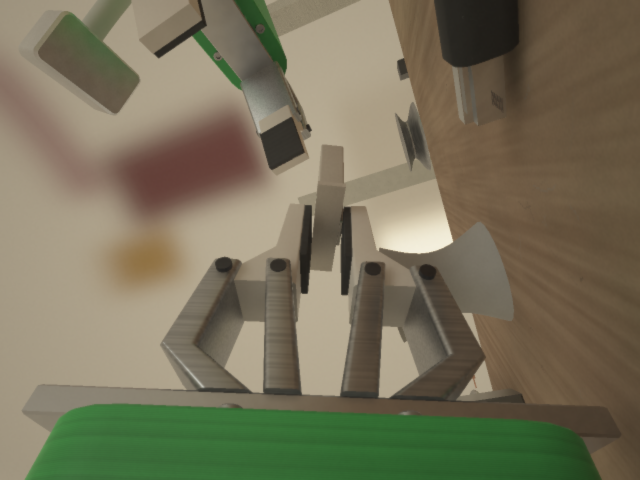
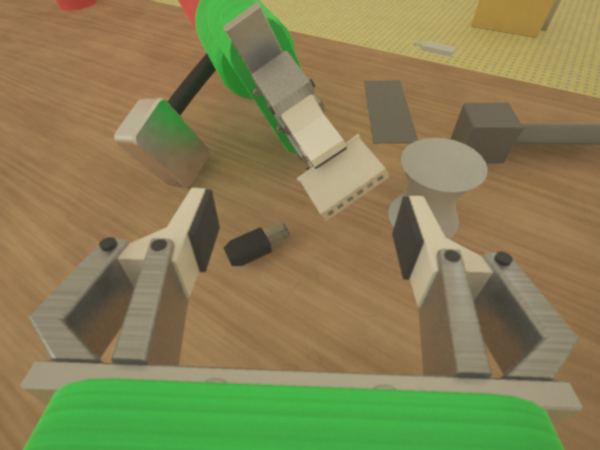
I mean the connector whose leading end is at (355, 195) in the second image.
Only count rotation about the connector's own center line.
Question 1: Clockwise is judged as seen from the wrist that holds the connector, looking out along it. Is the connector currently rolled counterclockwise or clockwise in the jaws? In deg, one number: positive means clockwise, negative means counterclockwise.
+4

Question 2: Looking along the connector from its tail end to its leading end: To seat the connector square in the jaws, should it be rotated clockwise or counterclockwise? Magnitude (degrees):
counterclockwise, 4°

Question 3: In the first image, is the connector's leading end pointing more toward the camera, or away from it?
away

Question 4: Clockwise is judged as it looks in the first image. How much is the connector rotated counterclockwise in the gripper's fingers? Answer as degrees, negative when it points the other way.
-4
